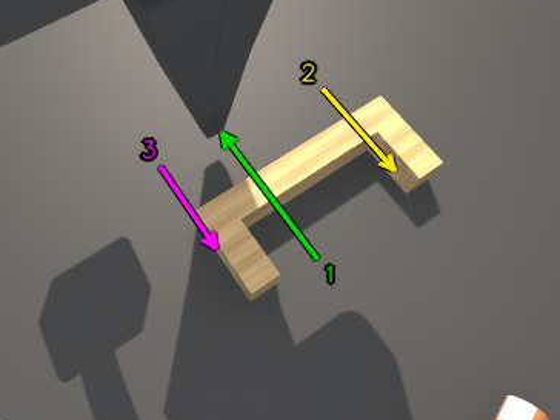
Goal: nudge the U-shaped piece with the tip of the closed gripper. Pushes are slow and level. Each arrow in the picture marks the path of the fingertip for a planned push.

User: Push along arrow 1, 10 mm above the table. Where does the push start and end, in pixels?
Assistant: From (316, 257) to (222, 134)

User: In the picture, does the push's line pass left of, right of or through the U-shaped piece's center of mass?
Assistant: Left of it

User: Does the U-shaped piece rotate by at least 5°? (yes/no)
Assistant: yes
